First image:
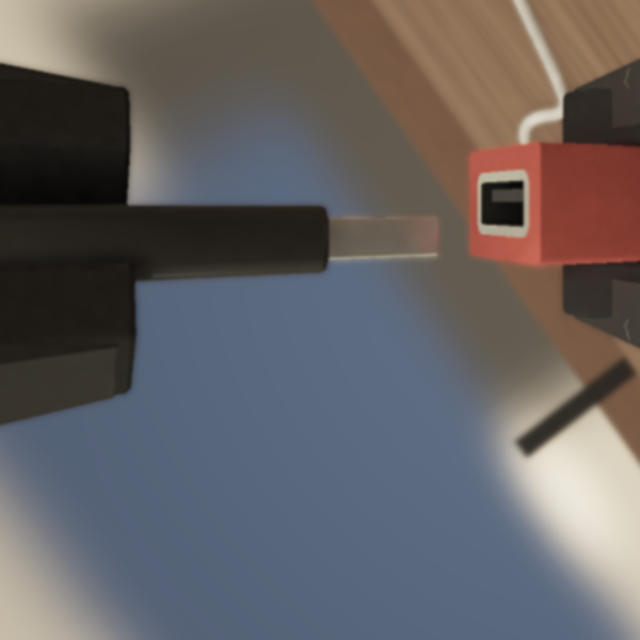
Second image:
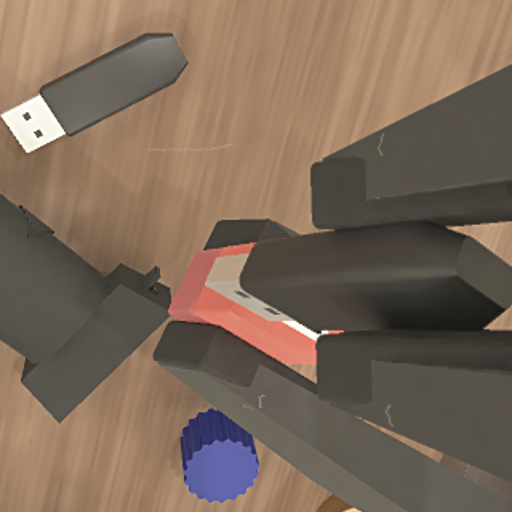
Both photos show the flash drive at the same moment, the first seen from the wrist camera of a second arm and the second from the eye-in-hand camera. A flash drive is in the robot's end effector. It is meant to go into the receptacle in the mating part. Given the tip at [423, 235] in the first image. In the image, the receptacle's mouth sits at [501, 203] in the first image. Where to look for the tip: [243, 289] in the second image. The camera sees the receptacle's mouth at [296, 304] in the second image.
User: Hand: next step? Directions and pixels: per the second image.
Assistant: Shift the flash drive 2.6 mm down in the image and 12.2 mm farther from the camera. Then slide it straight in.
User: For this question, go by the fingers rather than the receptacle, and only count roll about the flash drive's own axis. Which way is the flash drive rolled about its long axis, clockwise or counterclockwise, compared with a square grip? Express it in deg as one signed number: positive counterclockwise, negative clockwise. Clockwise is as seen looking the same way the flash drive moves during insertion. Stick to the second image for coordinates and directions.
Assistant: -29.0
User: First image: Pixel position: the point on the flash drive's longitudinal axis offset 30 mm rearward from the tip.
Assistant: [121, 242]
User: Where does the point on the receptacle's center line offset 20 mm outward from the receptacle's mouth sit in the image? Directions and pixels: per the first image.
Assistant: [308, 203]
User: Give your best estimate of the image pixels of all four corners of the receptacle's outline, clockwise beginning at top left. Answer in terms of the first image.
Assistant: [481, 182], [524, 179], [524, 227], [481, 224]
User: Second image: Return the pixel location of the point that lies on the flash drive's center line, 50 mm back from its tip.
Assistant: [486, 273]
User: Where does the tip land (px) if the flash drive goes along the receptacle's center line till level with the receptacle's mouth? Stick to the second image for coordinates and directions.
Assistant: [226, 291]
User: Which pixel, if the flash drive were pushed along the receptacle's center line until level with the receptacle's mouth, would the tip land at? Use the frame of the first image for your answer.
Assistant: [464, 234]
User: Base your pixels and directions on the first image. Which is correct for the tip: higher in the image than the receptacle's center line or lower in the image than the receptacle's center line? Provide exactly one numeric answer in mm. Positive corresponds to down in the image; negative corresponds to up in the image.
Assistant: 3.6
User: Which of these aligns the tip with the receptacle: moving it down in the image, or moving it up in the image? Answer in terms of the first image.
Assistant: Up
